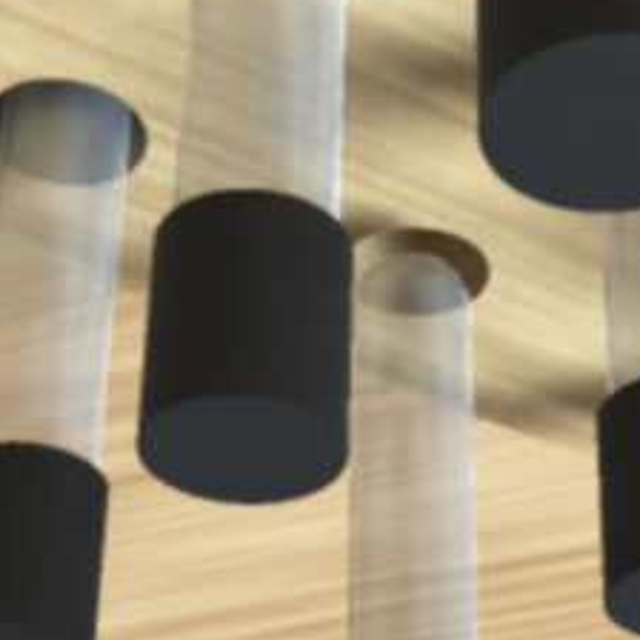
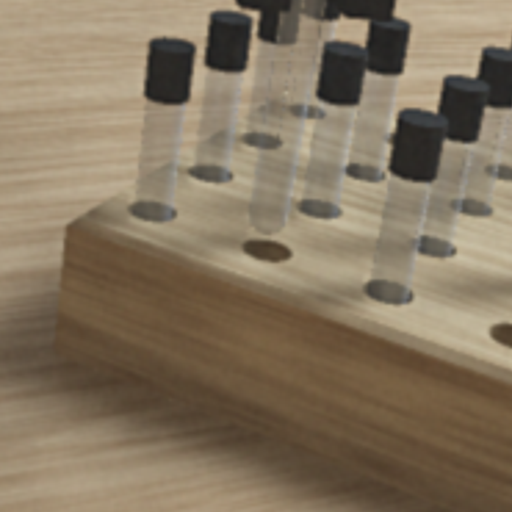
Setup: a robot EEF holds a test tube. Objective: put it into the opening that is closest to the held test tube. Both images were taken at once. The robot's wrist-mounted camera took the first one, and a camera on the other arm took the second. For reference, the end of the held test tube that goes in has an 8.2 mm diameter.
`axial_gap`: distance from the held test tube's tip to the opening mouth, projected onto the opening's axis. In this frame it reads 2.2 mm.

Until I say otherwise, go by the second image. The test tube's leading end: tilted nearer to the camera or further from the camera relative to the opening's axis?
Further
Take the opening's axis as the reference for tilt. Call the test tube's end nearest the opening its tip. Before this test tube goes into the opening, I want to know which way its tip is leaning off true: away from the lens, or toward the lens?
Away from the lens
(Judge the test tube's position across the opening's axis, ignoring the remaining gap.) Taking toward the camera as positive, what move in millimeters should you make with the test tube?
3.9 mm
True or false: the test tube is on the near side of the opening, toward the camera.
False
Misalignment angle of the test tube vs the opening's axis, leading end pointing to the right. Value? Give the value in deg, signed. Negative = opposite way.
-1
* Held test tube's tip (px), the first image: [411, 263]
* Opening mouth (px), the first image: [415, 273]
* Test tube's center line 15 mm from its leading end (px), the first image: [411, 452]
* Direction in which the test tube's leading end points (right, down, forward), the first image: [0.00, -0.90, 0.44]
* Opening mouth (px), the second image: [267, 250]
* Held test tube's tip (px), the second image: [264, 232]
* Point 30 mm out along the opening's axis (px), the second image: [288, 115]
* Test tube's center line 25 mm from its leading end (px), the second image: [283, 122]
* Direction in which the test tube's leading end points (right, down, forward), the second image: [-0.09, 0.86, 0.50]
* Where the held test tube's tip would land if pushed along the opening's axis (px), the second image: [263, 241]
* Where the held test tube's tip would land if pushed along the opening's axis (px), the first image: [411, 238]
